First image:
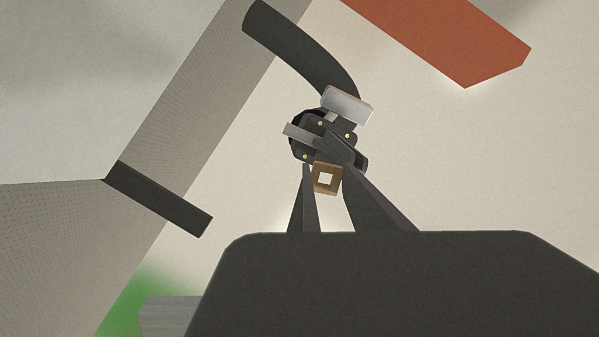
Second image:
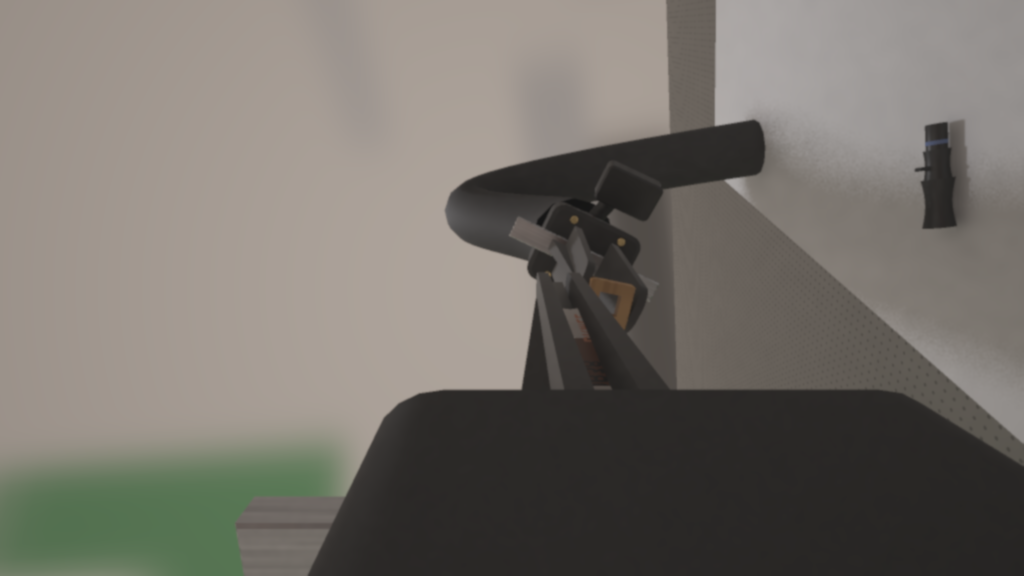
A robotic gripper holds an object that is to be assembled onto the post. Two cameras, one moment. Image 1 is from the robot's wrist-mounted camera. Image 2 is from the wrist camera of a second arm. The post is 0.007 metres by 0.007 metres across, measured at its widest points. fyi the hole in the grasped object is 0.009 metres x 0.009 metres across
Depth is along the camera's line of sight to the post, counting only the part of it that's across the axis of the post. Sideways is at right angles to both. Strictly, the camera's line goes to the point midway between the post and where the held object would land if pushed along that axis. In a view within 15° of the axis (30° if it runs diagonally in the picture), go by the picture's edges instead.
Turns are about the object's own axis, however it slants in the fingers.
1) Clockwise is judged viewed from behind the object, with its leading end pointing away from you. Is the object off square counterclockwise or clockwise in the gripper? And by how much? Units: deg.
Clockwise, 13°

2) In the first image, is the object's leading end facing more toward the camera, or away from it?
Away

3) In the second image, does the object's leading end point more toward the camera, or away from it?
Toward
